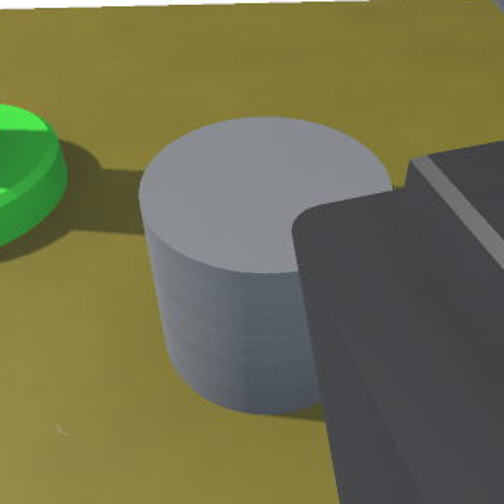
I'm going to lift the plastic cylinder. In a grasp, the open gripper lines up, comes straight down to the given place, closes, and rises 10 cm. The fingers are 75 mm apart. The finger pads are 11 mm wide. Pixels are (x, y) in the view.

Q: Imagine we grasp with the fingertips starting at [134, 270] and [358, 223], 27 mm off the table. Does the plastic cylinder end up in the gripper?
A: Yes.
